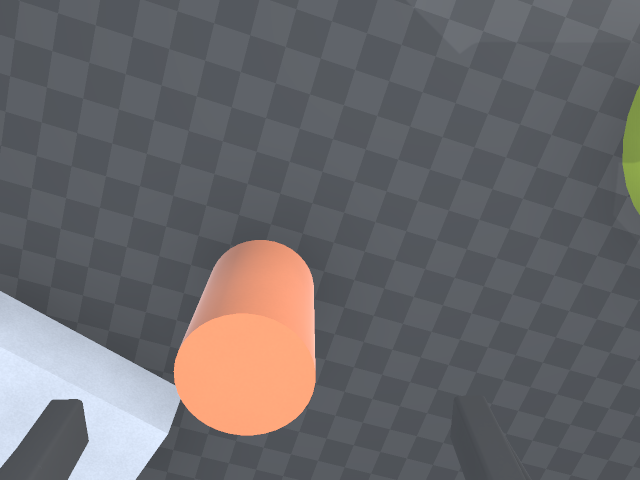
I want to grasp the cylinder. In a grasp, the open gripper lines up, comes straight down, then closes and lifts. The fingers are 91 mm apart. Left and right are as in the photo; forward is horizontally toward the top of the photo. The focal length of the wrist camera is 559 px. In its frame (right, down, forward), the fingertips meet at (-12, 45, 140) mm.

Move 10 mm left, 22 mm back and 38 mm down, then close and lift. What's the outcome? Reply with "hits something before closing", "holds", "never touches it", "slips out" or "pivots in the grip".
slips out

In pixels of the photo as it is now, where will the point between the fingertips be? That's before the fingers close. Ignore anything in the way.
(250, 401)

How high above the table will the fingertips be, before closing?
37 mm

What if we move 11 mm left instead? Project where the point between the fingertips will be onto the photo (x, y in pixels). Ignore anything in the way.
(226, 419)

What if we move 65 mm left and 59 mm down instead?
(94, 312)

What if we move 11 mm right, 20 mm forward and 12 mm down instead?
(312, 323)

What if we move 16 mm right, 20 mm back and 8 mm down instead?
(333, 461)
